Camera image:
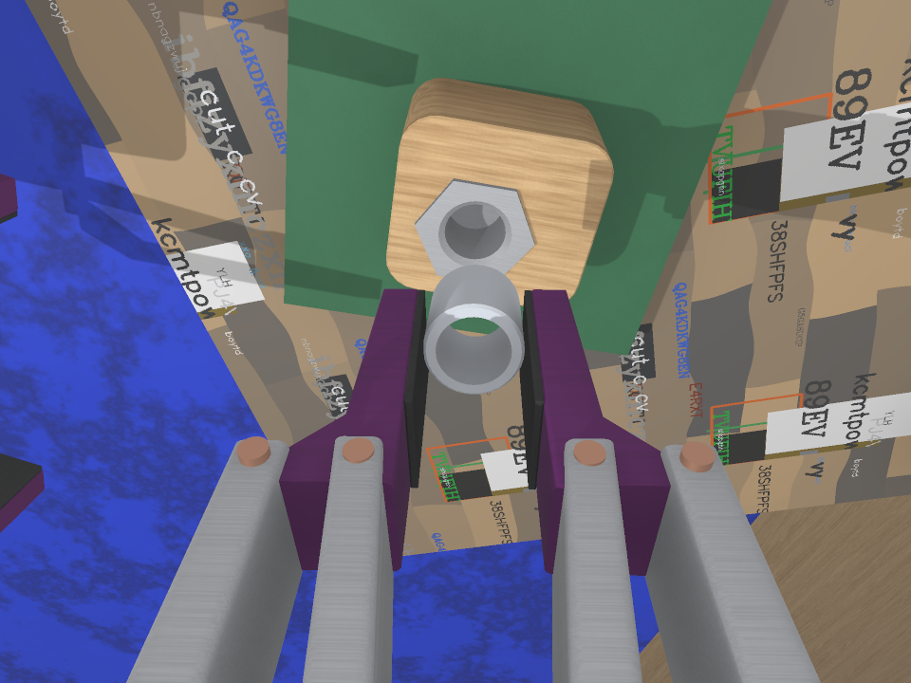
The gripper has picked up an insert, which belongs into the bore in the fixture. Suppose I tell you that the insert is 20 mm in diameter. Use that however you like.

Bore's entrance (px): [475, 235]
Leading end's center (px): [475, 306]
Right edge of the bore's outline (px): [505, 235]
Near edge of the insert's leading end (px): [475, 264]
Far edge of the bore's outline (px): [474, 262]
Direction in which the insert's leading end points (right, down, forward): [0.04, -0.44, 0.90]
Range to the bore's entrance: 22.4 cm
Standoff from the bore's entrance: 73.1 mm
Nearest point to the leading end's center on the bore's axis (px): [474, 375]
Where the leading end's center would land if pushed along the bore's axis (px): [476, 177]
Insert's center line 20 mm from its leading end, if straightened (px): [475, 361]

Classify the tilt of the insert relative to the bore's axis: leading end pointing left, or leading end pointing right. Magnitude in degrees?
Right, 1°

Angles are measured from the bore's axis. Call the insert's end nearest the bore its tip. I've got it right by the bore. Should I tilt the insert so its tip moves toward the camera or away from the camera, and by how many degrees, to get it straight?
Tip toward the camera, 10°

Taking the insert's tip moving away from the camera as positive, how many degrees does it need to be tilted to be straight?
-10°

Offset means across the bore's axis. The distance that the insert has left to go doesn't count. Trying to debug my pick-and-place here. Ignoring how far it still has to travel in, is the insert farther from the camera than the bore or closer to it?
Closer

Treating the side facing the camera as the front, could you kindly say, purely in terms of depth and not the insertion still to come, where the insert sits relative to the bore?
In front of it
